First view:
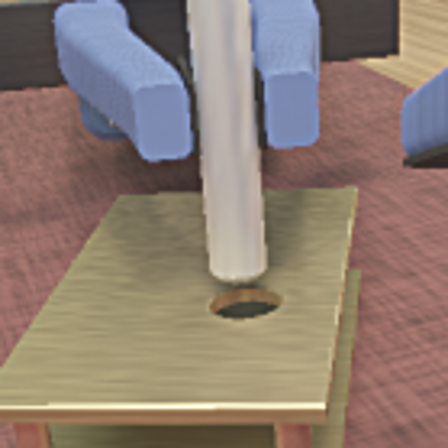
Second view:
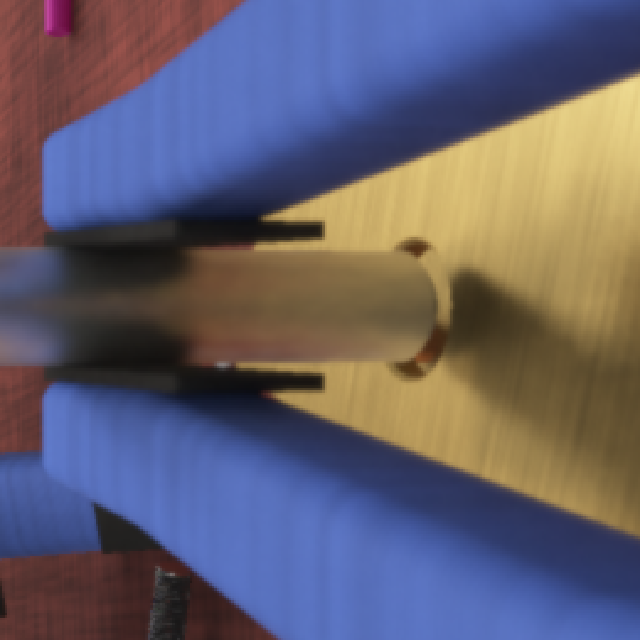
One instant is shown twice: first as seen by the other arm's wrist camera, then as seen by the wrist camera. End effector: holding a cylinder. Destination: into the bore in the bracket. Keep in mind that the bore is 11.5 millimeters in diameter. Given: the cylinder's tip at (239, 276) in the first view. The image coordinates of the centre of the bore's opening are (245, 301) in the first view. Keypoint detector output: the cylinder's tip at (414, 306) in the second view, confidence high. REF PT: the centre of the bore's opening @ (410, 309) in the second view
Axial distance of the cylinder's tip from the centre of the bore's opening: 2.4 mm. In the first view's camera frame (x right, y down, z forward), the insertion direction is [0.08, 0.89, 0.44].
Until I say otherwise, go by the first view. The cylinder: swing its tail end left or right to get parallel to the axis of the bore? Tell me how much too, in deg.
1° left

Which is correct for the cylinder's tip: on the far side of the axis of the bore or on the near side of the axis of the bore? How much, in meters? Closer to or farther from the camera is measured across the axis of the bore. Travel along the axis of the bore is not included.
0.005 m to the far side

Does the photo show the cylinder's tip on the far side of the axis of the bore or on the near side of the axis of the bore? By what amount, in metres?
0.005 m to the far side

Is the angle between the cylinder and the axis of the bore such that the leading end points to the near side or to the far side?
near side

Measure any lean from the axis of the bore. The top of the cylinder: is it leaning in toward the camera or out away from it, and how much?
Out away from the camera, 4 degrees
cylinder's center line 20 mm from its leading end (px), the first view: (229, 155)
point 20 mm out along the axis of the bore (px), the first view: (233, 182)
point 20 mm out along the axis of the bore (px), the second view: (192, 302)
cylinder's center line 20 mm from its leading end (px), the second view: (195, 306)
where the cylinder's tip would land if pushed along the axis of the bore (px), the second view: (441, 307)
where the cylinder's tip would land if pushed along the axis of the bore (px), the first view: (240, 289)

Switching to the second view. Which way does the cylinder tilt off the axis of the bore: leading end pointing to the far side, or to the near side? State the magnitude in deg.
4° to the far side

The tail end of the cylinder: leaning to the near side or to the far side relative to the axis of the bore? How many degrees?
4° to the near side
